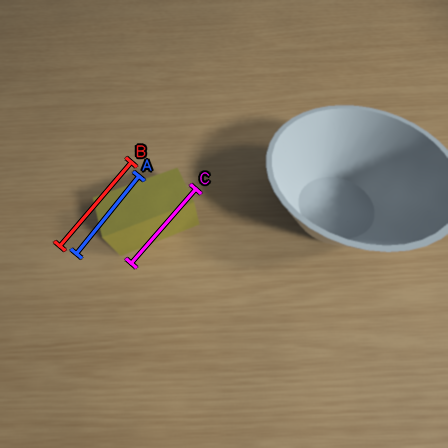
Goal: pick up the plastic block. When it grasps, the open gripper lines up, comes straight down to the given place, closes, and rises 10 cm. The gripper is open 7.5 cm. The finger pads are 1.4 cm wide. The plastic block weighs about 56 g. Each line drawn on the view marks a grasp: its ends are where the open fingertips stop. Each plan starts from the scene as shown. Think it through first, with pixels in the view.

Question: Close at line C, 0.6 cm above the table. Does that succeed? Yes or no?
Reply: Open fingertips: (131, 263) and (195, 189)
Way in: clear.
The fingers overlap it by 2.5 cm from their tips.
They meet a corner or a slope.
That's too steep for friction to hold.
Answer: No

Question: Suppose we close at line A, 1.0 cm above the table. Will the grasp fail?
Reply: Open fingertips: (76, 253) and (138, 176)
Way in: clear.
The fingers overlap it by 2.0 cm from their tips.
They meet a corner or a slope.
That's too steep for friction to hold.
Answer: Yes.
